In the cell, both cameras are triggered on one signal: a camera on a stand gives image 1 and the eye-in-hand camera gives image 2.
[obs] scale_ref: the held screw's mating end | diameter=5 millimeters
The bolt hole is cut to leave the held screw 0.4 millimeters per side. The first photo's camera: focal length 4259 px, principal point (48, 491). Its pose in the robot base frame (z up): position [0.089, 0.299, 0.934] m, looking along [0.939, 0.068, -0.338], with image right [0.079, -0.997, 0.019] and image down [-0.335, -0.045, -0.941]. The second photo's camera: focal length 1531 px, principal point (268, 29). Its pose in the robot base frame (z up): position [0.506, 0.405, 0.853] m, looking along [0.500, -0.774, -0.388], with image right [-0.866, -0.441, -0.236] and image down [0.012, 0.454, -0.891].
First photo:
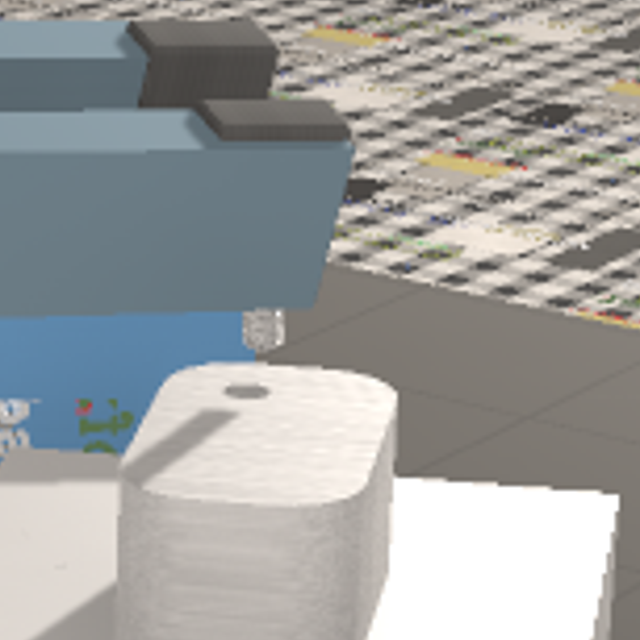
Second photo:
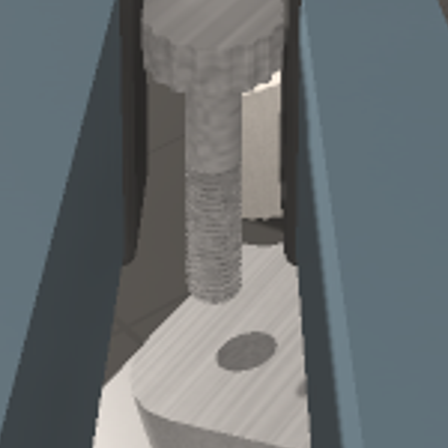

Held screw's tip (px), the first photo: (263, 340)
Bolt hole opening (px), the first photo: (246, 391)
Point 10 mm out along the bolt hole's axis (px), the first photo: (249, 312)
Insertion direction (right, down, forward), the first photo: [-0.02, 0.94, 0.34]
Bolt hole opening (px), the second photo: (246, 351)
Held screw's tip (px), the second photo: (214, 286)
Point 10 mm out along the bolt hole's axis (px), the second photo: (219, 260)
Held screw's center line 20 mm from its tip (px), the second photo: (213, 114)
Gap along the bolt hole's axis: 0.57 cm
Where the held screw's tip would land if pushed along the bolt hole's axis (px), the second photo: (229, 336)
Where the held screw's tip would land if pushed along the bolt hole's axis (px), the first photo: (262, 384)
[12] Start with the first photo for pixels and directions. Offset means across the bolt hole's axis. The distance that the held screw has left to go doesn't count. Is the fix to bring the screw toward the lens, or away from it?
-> Toward the lens, 2.7 mm.
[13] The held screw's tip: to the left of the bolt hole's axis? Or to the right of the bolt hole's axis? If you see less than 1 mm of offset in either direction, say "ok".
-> Right
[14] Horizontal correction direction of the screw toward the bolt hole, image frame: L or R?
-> L
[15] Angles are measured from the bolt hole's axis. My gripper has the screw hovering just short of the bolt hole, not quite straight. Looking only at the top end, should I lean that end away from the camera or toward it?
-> Away from the camera.
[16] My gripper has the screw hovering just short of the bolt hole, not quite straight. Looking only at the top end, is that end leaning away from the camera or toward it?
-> Toward the camera.
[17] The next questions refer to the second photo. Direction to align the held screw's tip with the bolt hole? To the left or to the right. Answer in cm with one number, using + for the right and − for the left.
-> 0.11
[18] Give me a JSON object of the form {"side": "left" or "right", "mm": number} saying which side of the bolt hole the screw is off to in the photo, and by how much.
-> {"side": "left", "mm": 1.1}
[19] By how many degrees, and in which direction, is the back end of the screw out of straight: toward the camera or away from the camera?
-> 13.9°, toward the camera
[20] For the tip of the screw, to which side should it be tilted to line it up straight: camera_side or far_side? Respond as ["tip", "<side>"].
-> ["tip", "camera_side"]
